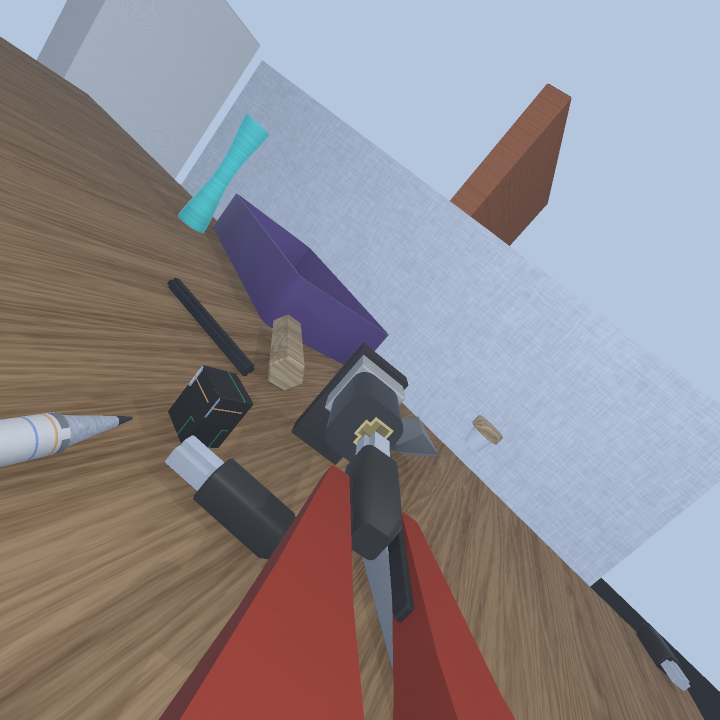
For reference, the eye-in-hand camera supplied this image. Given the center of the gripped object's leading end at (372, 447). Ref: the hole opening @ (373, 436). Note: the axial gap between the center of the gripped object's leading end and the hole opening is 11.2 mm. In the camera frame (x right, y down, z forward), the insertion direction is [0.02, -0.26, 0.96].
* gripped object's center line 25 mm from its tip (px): (370, 484)
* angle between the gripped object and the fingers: 2 degrees
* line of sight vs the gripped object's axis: 27 degrees
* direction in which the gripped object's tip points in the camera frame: [0.05, -0.26, 0.96]
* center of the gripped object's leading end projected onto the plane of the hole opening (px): (372, 433)
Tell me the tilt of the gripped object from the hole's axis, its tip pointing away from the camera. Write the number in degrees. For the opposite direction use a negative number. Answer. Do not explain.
0
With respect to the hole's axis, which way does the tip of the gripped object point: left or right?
right
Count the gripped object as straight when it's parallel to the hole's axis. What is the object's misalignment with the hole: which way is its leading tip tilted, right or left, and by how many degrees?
Right, 2 degrees
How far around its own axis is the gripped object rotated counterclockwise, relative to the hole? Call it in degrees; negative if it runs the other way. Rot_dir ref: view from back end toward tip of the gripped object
2
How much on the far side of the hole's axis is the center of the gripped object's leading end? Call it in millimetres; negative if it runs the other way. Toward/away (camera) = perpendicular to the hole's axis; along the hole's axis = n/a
-1.2
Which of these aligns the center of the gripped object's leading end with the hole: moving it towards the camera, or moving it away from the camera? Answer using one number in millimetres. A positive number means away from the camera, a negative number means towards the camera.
1.2
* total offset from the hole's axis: 1.2 mm
